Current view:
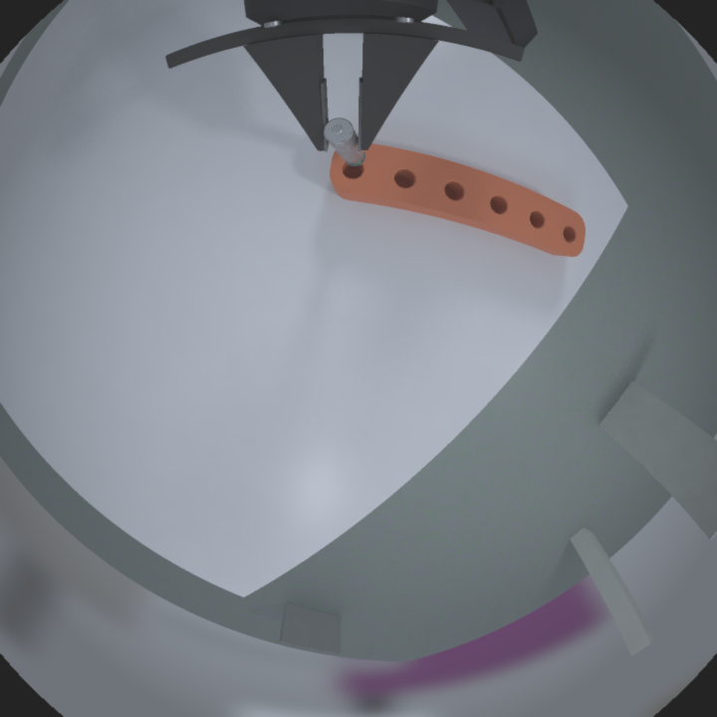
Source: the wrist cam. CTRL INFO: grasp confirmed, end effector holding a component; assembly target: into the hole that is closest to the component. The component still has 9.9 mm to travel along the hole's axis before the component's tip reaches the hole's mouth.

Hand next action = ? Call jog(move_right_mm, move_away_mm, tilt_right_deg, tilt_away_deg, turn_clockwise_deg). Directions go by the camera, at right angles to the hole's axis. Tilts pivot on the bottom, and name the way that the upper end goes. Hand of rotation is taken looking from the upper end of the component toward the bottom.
jog(-1.2, -3.6, 7, 6, 0)

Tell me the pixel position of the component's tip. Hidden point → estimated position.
(354, 156)

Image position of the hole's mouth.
(352, 169)

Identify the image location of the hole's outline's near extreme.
(352, 178)

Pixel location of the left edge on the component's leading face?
(344, 157)

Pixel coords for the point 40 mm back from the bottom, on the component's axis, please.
(340, 133)

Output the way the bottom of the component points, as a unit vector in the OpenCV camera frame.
[0.12, -0.44, 0.89]

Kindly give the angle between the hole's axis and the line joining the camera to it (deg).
17°

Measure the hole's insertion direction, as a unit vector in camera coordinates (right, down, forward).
[-0.01, -0.35, 0.94]

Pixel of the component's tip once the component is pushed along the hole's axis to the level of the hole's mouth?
(354, 162)

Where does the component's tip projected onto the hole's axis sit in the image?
(352, 163)

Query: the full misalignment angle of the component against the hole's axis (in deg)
10°
